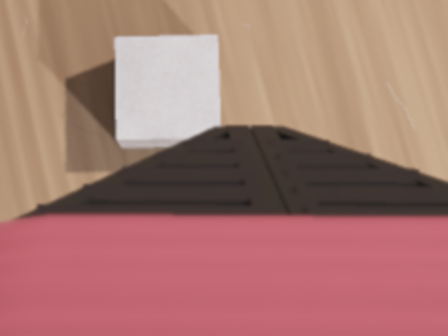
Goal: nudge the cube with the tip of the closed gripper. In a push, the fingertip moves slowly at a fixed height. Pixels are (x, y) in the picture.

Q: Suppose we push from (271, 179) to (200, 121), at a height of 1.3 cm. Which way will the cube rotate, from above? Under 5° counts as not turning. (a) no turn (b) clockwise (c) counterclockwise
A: a
